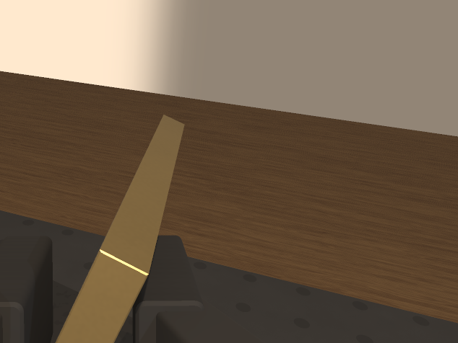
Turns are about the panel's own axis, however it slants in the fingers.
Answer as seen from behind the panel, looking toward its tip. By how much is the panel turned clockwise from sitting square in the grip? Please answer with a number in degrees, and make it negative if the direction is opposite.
+24
